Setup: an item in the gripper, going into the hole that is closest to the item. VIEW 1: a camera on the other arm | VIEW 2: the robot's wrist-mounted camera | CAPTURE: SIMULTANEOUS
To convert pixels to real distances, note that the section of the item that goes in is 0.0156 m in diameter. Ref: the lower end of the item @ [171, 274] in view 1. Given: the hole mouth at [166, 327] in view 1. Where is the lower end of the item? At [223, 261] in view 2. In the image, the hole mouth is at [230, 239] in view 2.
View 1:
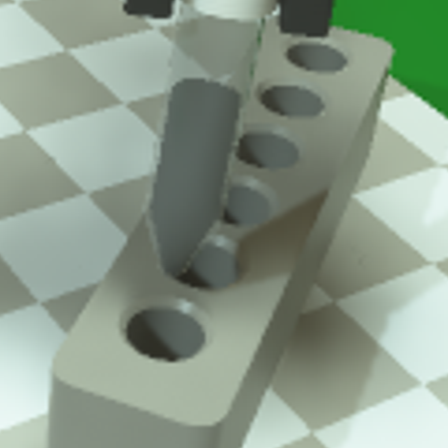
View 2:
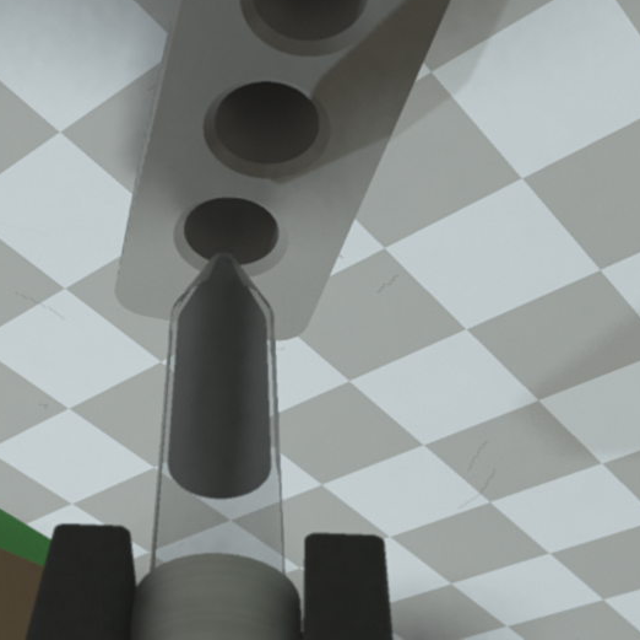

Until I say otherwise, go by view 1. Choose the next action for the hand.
Tilt the item's rear end 2.9° to the left and 6.7° nearer to the camera, pivoting on its tip. Shift the item 1 mm to the right and 5 mm nearer to the camera. Then guide it straight in.
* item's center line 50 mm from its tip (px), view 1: [215, 50]
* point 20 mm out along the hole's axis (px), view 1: [176, 252]
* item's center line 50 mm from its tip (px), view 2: [218, 525]
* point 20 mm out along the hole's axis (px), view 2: [223, 329]
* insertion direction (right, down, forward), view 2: [0.07, -0.66, 0.74]
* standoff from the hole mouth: 10 mm
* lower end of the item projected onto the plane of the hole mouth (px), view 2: [226, 217]
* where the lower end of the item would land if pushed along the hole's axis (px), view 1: [165, 311]
